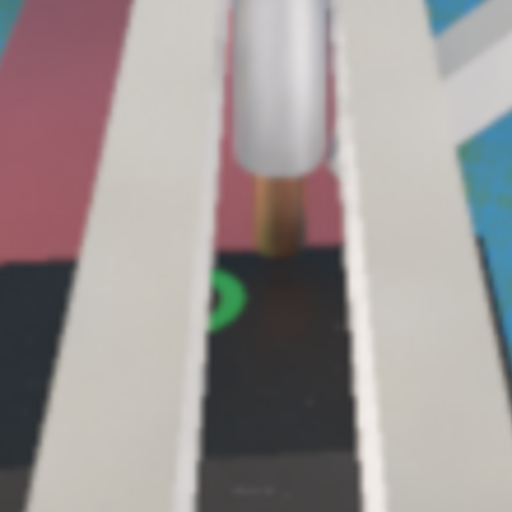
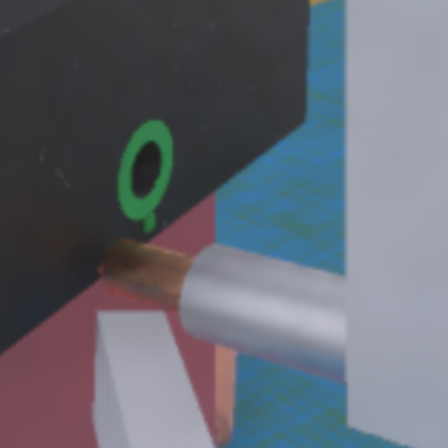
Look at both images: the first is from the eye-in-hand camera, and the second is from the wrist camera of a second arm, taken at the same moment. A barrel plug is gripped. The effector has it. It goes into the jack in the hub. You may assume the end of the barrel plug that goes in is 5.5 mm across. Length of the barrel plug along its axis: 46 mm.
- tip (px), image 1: [279, 246]
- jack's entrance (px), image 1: [191, 301]
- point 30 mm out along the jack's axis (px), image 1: [165, 16]
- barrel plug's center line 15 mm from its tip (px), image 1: [279, 115]
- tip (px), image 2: [111, 264]
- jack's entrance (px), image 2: [145, 169]
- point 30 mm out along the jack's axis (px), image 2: [438, 240]
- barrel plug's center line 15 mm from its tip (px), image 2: [244, 301]
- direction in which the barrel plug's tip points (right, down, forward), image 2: [-0.73, -0.21, 0.65]
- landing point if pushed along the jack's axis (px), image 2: [100, 260]
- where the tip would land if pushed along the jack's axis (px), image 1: [280, 258]
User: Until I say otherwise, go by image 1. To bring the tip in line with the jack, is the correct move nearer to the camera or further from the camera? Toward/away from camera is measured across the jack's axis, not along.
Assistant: nearer
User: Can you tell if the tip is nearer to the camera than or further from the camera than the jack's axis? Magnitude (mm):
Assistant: 6 mm further
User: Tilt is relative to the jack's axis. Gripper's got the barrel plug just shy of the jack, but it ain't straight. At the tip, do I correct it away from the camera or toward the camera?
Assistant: Toward
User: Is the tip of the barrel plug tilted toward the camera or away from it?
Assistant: away
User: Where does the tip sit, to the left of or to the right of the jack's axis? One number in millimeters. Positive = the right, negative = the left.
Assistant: 9
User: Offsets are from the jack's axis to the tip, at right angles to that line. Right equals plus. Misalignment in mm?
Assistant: 9 mm
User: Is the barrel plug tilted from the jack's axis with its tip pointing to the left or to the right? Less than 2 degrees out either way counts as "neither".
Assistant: left
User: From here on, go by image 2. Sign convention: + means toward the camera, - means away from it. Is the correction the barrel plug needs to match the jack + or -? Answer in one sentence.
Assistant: The correction is -.
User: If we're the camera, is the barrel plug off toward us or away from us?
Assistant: toward us
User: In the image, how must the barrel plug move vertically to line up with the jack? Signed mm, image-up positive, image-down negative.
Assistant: +10 mm
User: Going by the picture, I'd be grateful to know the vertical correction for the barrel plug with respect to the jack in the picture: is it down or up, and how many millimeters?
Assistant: Up, 10 mm
